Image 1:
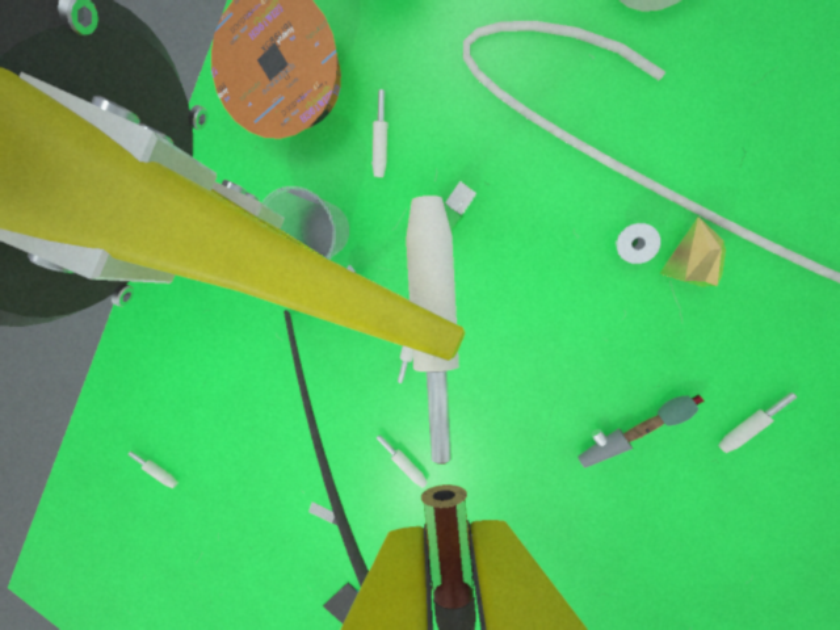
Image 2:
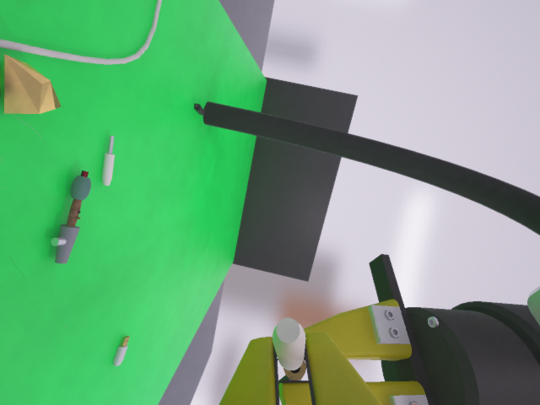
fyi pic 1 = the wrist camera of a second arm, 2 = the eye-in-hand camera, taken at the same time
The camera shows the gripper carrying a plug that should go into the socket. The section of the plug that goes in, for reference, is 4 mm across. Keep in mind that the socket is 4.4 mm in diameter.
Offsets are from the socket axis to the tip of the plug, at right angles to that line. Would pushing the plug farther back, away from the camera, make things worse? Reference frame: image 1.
Yes

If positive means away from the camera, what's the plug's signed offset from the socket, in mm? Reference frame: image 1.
+1 mm

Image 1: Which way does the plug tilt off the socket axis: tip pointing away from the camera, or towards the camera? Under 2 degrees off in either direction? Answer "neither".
neither

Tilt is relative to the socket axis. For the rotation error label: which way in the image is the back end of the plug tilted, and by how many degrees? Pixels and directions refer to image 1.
Right, 2.3°

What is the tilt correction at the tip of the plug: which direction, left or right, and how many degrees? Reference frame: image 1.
Right, 2.3°

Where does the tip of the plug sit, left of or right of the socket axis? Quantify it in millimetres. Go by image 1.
0 mm
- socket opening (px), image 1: (443,495)
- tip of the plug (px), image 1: (441,461)
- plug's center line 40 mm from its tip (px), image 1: (429,249)
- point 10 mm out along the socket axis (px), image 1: (438,443)
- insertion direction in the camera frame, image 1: [0.10, 0.99, 0.05]
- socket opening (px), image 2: (294,366)
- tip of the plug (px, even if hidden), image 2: (291,364)
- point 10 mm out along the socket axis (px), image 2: (294,363)
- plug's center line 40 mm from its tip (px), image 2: (289,339)
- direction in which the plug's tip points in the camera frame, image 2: [0.08, 0.62, 0.78]
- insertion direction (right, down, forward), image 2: [0.07, 0.59, 0.80]
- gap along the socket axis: 6 mm
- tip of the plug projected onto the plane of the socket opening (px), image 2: (291,366)
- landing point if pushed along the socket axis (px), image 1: (444,492)
